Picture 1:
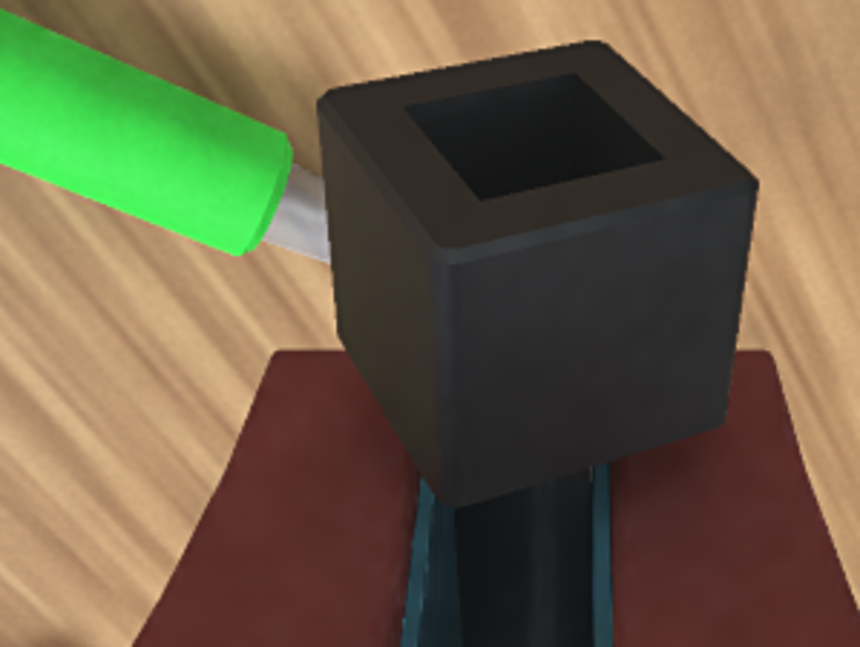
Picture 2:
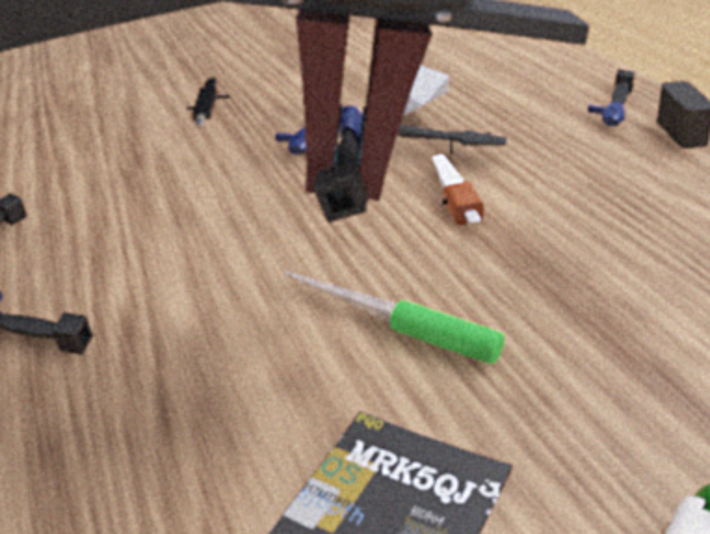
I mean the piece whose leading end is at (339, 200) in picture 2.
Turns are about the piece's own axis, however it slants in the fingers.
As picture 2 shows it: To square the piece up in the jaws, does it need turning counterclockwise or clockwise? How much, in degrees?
27 degrees clockwise

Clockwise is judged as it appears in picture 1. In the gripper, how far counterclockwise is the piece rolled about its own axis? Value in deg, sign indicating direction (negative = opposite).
+27

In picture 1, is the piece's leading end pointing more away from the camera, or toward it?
toward

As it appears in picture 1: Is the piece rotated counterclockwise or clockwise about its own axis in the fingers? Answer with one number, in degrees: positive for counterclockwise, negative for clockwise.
+27
